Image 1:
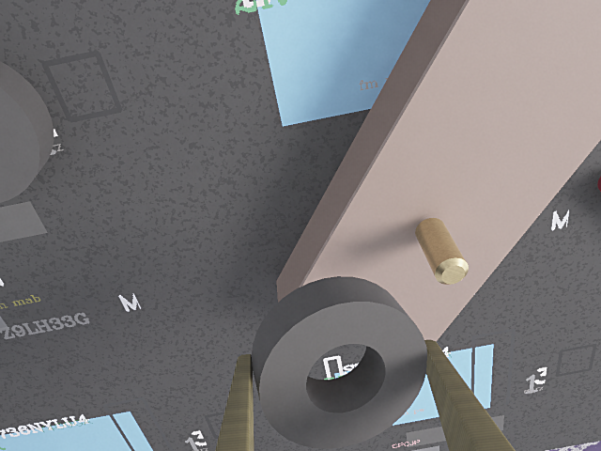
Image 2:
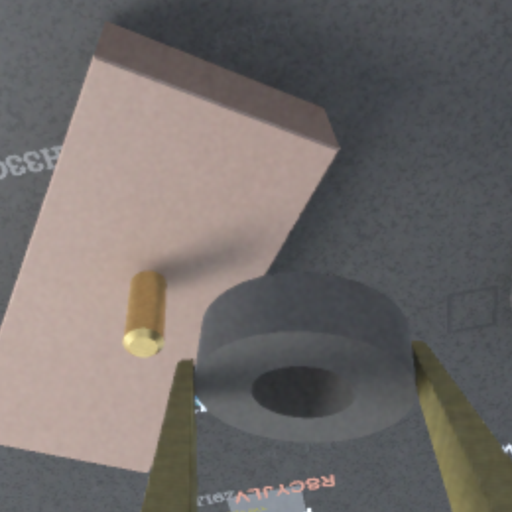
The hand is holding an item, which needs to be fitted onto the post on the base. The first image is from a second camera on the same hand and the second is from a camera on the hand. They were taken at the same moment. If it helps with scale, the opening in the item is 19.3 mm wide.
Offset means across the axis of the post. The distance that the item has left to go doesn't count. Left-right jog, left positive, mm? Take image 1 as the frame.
-35.7 mm
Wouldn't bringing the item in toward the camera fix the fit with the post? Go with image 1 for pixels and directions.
Yes
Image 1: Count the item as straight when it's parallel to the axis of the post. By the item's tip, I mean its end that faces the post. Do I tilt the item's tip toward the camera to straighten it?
Yes.
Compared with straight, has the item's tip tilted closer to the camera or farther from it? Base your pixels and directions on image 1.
Farther from the camera.
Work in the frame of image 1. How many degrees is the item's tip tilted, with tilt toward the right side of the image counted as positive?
-12°
